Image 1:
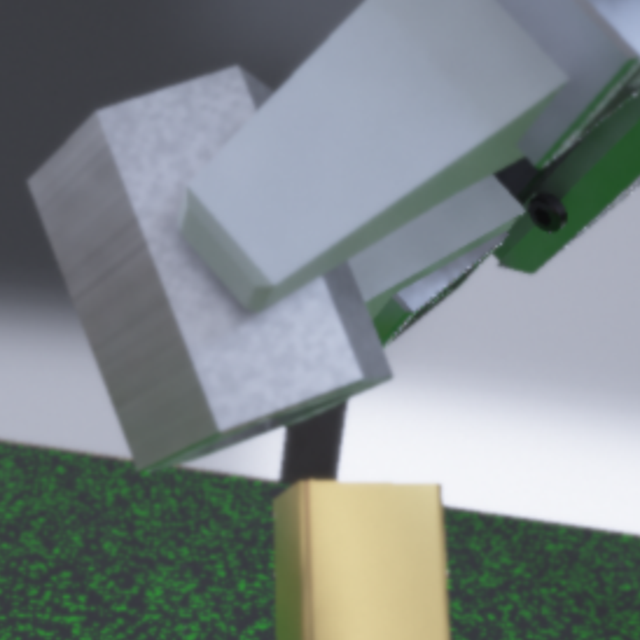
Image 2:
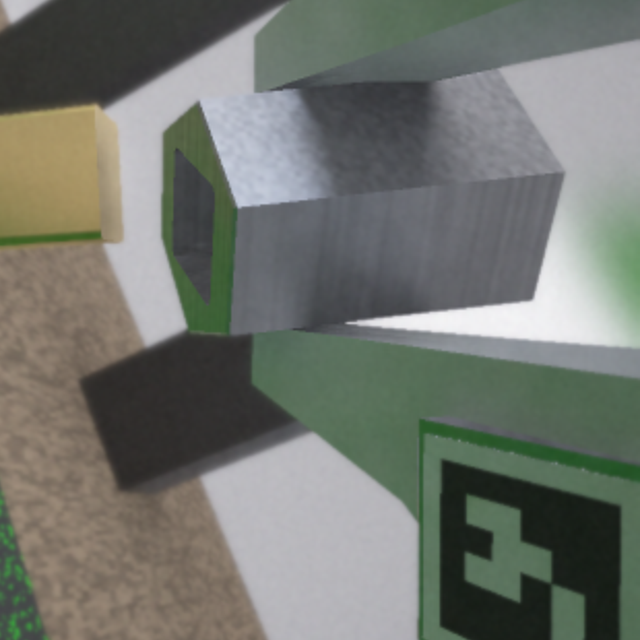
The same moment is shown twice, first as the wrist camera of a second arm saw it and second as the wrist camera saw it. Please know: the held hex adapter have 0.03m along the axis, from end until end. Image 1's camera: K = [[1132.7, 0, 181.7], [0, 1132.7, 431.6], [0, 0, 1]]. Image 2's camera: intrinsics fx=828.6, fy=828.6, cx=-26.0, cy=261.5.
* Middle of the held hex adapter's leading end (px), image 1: (269, 425)
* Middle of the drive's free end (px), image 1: (354, 492)
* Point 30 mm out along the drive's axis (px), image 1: (343, 182)
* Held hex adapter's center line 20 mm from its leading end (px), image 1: (194, 233)
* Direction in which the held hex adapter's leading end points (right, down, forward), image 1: [0.36, 0.93, -0.08]
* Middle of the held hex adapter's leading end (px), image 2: (191, 224)
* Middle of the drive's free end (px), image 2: (110, 177)
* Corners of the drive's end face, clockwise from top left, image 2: (94, 102), (118, 125), (124, 243), (101, 238)
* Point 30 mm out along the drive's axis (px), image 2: (450, 147)
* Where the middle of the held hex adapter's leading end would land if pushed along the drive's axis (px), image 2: (124, 229)
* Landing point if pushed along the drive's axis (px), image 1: (270, 498)

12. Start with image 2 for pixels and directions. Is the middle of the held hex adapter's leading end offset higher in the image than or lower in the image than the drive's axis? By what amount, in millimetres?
5.4 mm lower

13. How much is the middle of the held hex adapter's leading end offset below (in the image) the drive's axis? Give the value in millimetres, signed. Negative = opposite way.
5.4

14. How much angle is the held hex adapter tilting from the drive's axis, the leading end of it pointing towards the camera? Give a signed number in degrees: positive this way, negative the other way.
22

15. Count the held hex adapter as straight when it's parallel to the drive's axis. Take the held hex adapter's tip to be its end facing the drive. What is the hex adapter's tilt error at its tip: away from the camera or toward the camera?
The tip is off by 22° toward the camera.

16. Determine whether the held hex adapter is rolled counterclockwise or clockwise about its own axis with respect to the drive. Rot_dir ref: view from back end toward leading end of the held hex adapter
Counterclockwise

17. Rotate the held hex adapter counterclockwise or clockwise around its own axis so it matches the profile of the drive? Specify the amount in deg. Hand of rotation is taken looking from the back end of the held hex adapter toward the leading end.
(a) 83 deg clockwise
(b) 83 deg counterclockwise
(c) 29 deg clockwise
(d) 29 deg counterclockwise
c

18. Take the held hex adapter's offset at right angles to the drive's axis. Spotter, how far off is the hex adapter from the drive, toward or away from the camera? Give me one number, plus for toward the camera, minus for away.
-6.3 mm

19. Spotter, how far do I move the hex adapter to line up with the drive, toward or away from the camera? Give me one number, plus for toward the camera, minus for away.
+6.3 mm

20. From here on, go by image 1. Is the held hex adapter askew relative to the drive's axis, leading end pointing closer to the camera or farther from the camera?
Farther

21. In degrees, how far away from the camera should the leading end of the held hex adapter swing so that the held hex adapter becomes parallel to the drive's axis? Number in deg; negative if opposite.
-9
